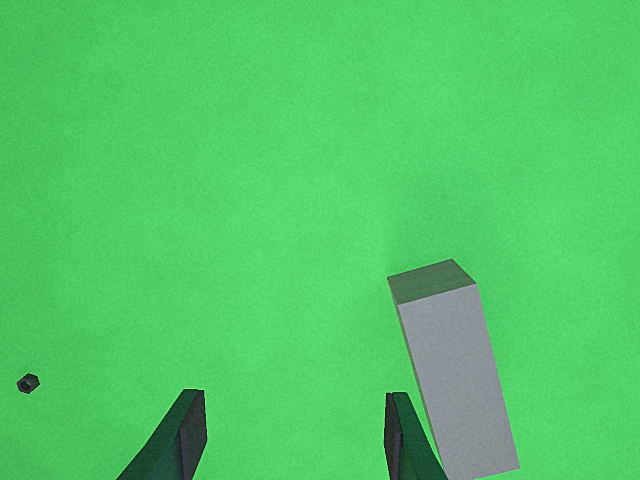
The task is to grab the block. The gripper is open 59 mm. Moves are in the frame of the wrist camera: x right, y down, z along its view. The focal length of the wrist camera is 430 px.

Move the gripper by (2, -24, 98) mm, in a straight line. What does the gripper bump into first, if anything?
Nothing

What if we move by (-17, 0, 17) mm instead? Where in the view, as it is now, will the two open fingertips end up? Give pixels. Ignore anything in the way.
(172, 396) and (331, 399)

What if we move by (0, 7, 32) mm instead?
(226, 401) and (372, 404)

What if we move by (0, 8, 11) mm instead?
(214, 426) and (379, 429)

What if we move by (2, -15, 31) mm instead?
(232, 345) and (378, 347)

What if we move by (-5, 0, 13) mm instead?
(202, 400) and (365, 403)

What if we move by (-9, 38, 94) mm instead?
(234, 414) and (341, 416)

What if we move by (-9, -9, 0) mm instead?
(179, 387) and (357, 390)
